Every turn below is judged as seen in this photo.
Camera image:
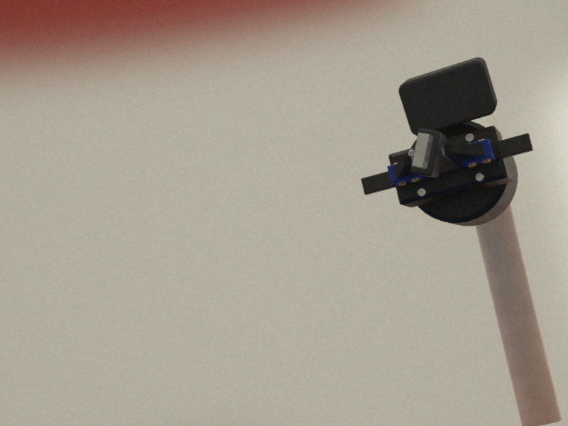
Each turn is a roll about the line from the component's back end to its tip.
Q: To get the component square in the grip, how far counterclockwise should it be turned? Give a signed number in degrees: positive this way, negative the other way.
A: 26
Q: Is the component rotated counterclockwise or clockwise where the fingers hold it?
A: clockwise
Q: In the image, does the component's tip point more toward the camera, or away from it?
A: toward
